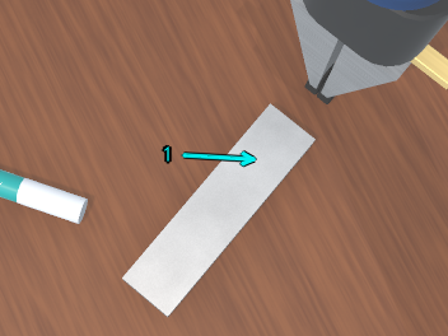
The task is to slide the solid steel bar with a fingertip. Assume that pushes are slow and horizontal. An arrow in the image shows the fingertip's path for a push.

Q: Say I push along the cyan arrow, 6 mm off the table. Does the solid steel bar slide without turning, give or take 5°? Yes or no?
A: No
